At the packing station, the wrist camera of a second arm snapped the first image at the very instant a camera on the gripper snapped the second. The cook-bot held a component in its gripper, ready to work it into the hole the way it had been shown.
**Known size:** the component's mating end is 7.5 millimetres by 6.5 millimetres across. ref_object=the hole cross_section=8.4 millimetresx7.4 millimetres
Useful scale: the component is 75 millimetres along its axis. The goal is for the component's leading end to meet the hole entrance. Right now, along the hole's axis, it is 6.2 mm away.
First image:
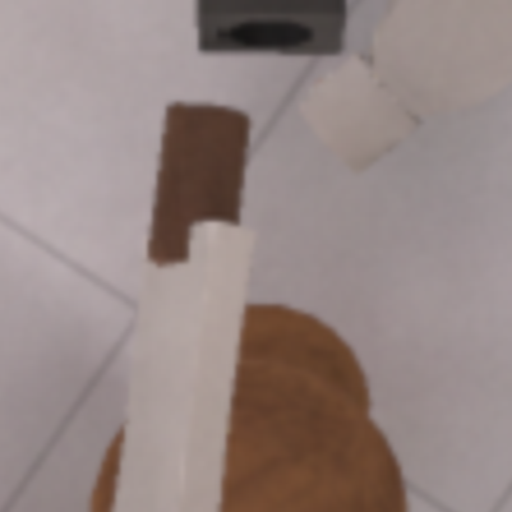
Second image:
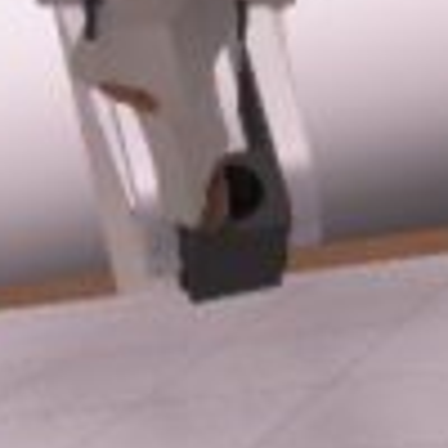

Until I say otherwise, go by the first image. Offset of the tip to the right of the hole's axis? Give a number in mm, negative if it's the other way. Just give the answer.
-5
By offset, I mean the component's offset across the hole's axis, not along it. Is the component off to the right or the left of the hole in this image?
The left
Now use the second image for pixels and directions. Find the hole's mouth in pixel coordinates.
(233, 192)
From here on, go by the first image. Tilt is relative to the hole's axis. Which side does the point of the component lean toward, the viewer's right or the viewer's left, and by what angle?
The viewer's right, 5°
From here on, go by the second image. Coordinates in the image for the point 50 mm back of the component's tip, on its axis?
(166, 38)
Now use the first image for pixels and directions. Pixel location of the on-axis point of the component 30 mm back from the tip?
(170, 472)
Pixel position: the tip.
(213, 114)
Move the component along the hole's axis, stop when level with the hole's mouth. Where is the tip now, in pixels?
(215, 46)
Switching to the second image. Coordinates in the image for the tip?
(202, 206)
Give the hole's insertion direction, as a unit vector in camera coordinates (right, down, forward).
[-0.03, 0.45, 0.89]
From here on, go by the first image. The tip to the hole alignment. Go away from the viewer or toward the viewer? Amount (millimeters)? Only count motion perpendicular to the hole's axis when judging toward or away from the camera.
Toward, 3 mm
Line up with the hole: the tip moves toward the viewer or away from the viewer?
Toward
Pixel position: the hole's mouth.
(270, 34)
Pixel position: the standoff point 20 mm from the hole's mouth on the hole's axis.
(268, 265)
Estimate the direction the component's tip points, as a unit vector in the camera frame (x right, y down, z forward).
[0.10, -0.93, 0.36]
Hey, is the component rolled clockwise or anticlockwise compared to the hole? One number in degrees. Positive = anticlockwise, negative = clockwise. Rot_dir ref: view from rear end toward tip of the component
-34
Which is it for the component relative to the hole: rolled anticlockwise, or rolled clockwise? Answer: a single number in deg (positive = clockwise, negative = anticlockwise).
34
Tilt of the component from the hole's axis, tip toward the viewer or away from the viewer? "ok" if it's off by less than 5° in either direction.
ok
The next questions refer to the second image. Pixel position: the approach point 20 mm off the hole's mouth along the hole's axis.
(239, 127)
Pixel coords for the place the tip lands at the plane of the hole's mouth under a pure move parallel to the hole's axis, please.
(201, 225)
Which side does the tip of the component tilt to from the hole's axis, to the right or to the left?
Right
